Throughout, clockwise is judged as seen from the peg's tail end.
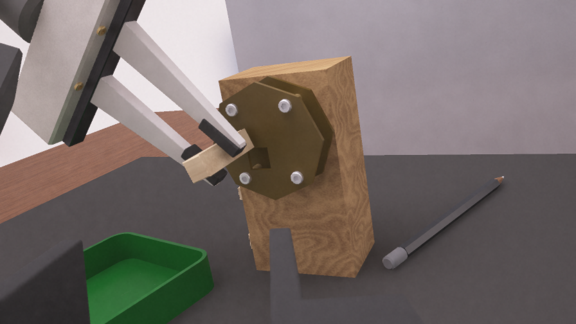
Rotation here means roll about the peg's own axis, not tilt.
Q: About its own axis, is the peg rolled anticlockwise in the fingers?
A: No

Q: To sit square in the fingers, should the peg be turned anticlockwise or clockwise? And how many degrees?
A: Anticlockwise, 26°
